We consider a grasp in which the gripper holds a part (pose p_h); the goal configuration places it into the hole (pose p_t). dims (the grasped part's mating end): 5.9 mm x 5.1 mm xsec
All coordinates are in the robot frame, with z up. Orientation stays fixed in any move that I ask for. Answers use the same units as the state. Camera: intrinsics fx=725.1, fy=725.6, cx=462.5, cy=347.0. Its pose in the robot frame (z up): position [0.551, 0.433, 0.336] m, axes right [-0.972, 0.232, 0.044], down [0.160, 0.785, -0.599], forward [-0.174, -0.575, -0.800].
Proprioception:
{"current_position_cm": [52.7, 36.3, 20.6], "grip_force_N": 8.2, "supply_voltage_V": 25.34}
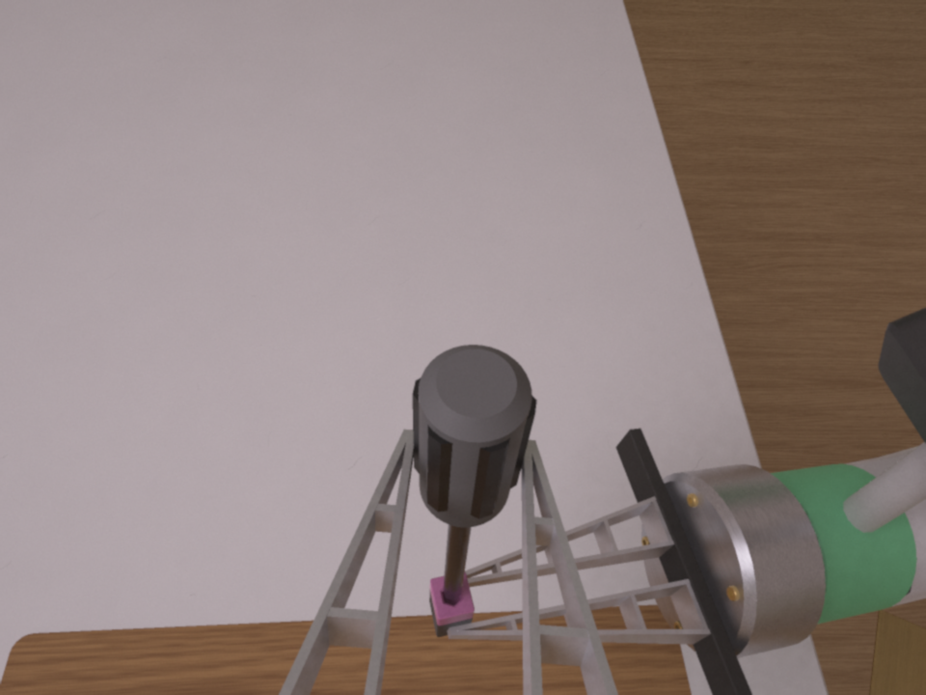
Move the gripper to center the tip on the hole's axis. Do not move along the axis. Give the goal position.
[52.7, 36.3, 20.6]
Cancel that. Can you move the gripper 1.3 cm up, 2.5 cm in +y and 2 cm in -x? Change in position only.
[-2.0, 2.5, 1.3]
